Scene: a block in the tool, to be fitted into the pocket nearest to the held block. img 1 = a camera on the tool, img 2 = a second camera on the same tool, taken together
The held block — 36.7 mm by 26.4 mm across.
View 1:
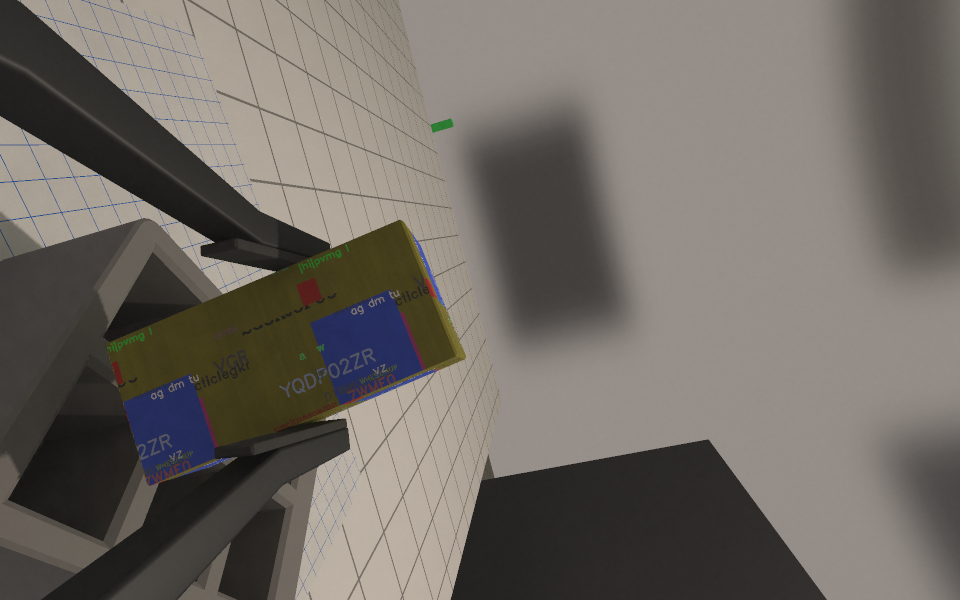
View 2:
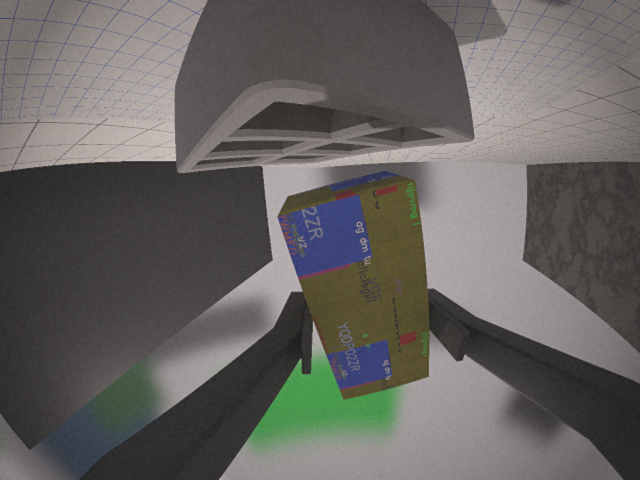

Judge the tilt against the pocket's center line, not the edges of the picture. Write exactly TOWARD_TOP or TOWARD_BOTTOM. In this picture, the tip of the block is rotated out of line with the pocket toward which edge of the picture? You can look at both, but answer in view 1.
TOWARD_BOTTOM
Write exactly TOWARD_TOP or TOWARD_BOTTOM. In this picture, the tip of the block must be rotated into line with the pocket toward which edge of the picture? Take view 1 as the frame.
TOWARD_TOP
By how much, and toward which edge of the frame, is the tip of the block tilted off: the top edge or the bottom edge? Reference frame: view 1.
10° toward the bottom edge
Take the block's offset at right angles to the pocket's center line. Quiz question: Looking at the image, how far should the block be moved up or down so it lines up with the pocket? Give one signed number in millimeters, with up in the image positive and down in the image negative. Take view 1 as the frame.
-6.8 mm
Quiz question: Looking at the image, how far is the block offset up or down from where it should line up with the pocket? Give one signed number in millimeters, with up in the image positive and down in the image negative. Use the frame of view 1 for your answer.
+6.8 mm
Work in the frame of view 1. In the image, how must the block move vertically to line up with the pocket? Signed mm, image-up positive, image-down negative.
-6.8 mm
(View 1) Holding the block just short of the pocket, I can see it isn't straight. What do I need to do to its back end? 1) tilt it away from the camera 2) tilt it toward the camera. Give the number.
2
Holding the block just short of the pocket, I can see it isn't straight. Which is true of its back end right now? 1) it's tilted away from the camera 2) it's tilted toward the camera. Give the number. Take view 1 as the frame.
1
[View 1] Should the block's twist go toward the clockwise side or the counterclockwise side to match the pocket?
clockwise
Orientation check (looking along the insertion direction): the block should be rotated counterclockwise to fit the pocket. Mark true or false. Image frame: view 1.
False
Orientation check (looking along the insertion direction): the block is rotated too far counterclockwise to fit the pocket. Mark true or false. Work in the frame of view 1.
True
